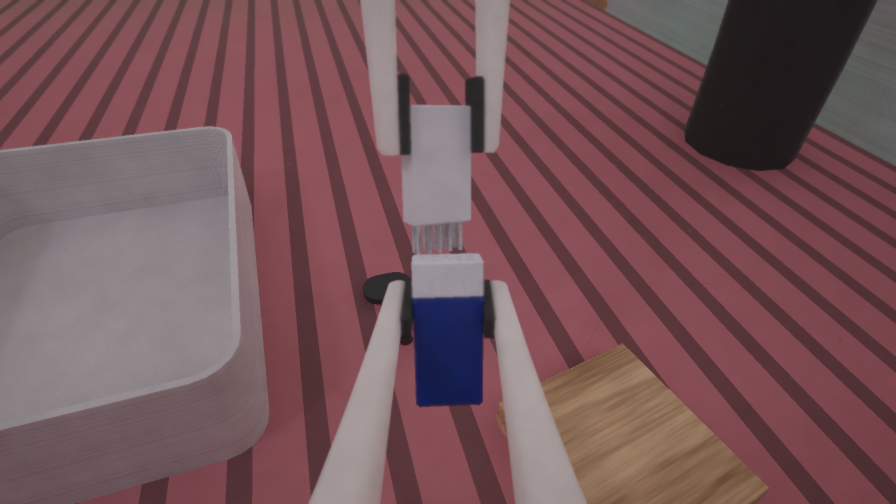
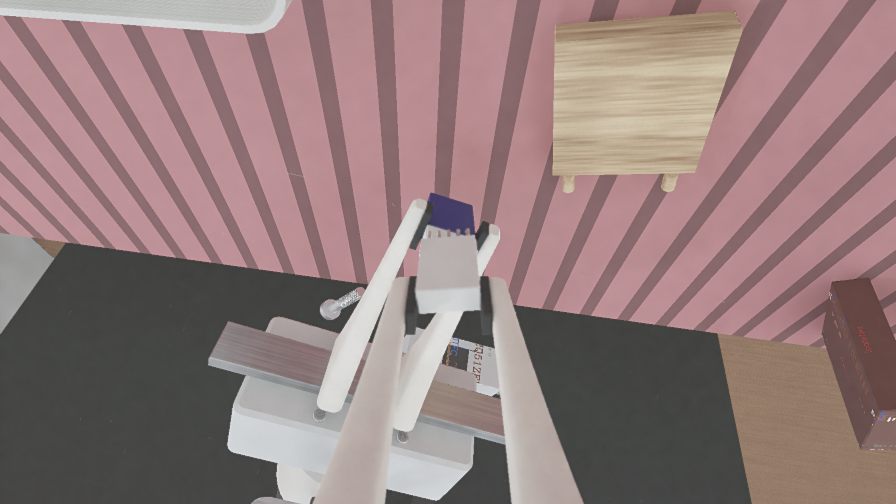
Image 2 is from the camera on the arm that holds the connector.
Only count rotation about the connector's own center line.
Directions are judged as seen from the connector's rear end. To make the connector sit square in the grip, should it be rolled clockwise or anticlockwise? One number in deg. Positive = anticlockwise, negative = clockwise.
-5
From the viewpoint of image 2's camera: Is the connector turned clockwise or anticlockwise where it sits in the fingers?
Anticlockwise
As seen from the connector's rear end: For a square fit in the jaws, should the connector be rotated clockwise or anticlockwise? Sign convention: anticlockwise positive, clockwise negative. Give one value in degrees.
-5
